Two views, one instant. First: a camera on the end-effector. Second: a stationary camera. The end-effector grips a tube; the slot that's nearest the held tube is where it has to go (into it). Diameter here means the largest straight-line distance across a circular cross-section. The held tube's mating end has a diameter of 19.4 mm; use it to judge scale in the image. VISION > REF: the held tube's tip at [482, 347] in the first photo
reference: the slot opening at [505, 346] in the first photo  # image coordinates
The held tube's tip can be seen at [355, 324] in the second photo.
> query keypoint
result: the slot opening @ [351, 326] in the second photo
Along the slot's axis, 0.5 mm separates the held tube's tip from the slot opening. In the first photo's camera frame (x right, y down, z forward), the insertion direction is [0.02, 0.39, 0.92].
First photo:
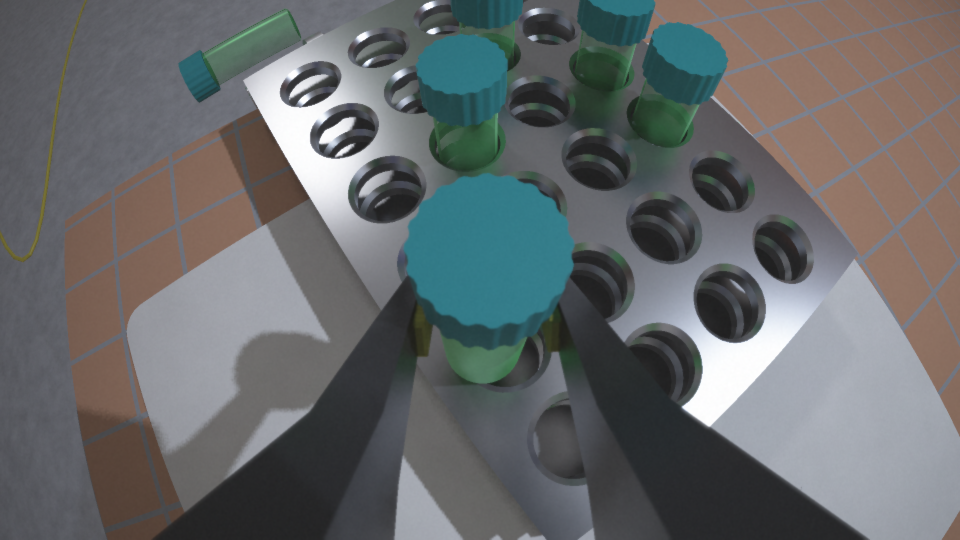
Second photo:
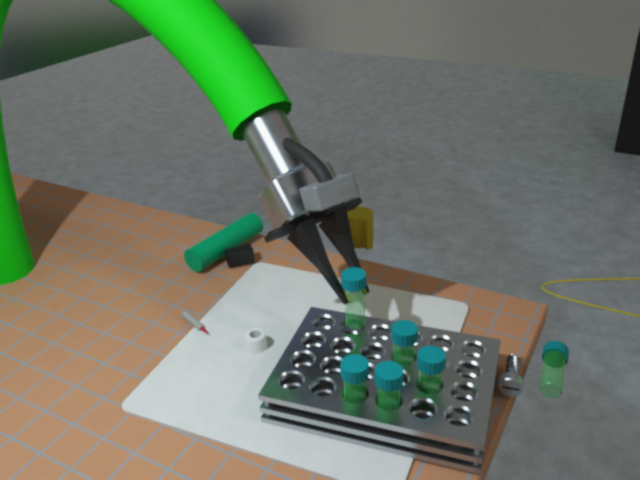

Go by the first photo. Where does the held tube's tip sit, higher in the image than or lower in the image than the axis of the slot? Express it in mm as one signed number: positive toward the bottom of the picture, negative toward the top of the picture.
0.4
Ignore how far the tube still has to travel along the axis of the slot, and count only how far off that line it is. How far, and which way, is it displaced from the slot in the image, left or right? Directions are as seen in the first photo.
5.8 mm left
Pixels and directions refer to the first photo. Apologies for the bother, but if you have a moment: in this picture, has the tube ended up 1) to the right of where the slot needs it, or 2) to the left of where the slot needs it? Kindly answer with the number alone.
2
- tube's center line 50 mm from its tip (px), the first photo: [487, 274]
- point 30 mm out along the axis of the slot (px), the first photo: [508, 310]
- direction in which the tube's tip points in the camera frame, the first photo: [-0.01, 0.39, 0.92]
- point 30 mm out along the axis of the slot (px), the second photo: [351, 302]
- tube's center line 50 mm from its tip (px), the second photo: [354, 283]
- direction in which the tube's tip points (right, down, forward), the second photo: [0.07, 0.86, 0.51]
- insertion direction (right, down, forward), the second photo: [0.04, 0.87, 0.50]
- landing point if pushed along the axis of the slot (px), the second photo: [355, 324]
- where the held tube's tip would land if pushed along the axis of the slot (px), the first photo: [482, 347]
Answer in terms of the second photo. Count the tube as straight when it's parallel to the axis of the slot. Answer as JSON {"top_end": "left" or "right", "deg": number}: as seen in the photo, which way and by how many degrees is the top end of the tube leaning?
{"top_end": "left", "deg": 2}
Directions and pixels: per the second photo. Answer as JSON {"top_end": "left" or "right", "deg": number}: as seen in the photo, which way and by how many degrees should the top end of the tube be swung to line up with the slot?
{"top_end": "right", "deg": 2}
